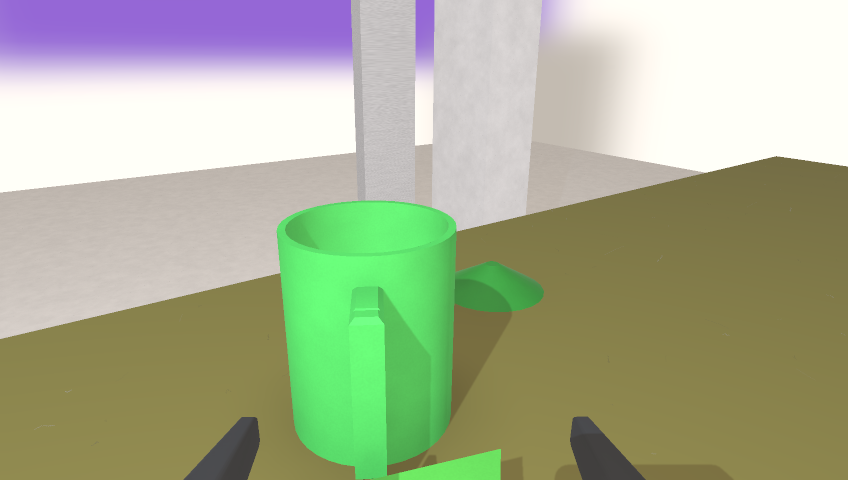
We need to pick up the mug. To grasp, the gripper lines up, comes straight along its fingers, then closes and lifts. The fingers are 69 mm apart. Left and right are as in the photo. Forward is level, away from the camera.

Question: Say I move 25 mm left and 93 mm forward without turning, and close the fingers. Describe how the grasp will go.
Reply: It slips out as the fingers close.

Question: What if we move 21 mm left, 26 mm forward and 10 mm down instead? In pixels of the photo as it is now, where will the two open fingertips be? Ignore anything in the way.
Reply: (213, 394) and (465, 394)

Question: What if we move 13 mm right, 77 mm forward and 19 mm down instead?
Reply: (361, 331) and (547, 331)
